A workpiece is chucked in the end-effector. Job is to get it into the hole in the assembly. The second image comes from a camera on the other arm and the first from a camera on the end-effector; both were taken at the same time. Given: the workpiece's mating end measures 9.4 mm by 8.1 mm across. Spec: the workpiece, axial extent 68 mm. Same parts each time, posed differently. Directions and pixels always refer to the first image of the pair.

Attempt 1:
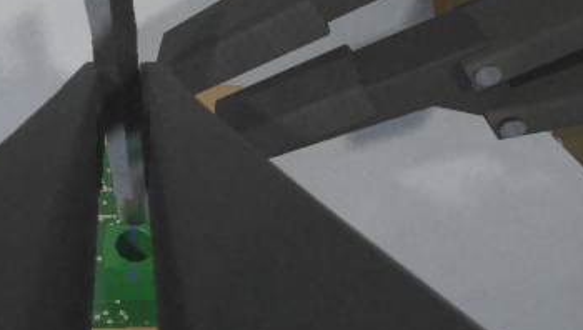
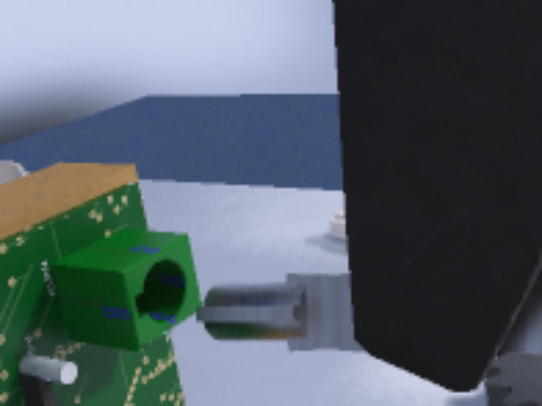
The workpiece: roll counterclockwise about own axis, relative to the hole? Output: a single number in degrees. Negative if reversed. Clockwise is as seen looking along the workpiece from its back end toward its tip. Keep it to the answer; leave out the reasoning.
-21.0

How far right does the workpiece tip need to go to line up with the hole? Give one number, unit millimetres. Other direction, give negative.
0.0

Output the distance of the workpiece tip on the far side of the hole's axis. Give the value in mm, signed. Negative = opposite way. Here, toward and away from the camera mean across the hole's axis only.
2.2
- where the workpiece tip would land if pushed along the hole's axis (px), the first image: (134, 236)

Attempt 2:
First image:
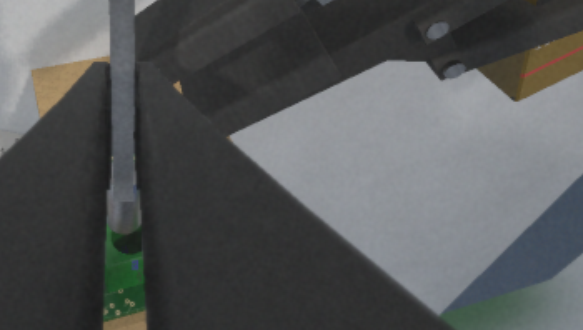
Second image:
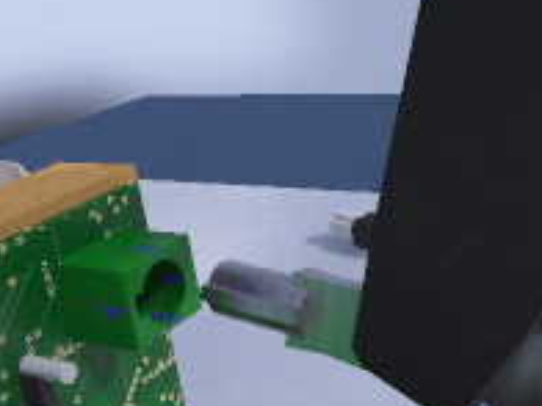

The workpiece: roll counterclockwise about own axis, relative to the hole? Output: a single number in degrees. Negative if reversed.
-14.8

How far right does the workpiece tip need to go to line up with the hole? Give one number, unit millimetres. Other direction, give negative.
1.5

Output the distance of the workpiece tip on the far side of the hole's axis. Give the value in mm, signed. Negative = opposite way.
-1.4
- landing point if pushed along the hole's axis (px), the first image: (123, 241)

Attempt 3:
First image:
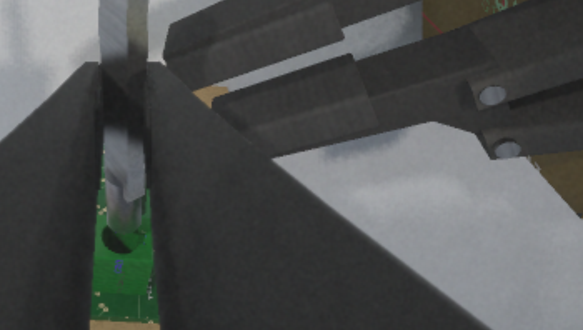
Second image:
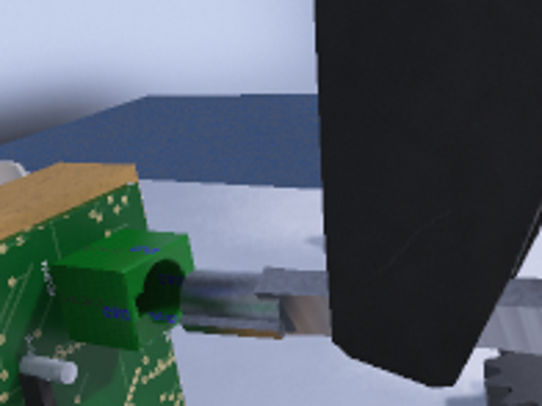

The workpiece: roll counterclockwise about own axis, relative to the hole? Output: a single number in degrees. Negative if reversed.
30.3

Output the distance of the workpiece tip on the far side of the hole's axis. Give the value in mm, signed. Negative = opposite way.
0.3
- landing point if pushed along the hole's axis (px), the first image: (121, 235)

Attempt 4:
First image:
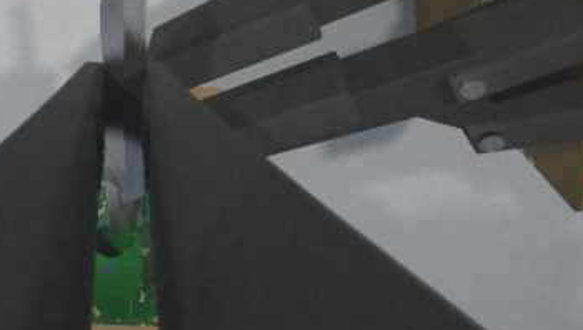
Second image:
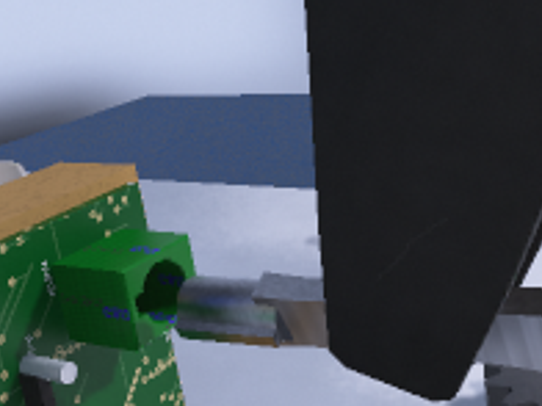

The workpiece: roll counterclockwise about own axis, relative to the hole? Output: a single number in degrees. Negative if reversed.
25.0

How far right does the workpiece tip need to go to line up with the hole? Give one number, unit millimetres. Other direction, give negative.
-2.6

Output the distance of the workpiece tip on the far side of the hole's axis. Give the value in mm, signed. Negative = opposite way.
0.2
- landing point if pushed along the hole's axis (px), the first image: (121, 240)
